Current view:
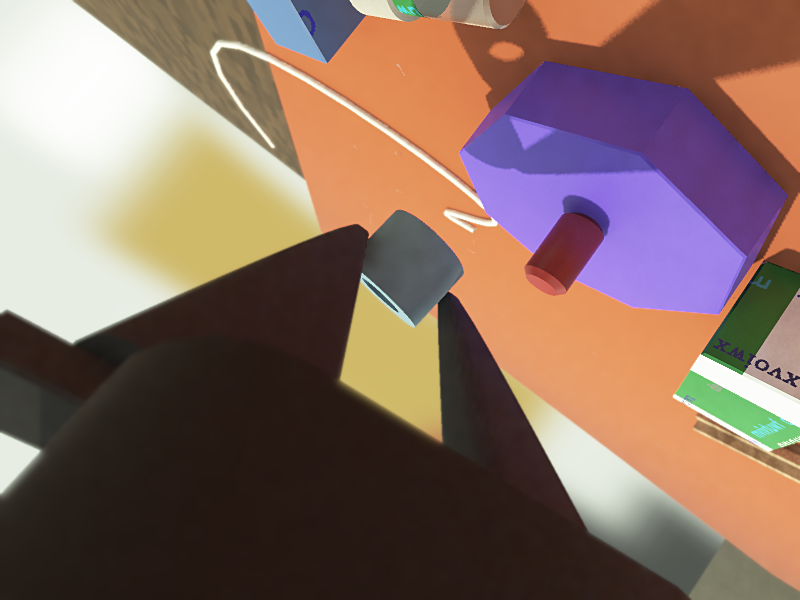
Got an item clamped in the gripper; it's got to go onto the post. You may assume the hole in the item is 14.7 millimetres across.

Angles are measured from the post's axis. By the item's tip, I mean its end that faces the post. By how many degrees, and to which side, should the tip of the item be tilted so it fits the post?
6° to the left
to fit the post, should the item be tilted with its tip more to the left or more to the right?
left
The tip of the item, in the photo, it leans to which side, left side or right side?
right
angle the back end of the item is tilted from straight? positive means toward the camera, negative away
+2°
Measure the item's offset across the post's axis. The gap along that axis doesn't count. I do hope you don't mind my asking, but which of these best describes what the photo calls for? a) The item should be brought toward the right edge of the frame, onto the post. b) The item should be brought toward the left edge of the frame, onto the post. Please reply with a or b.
a
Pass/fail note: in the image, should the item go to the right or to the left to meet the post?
To the right
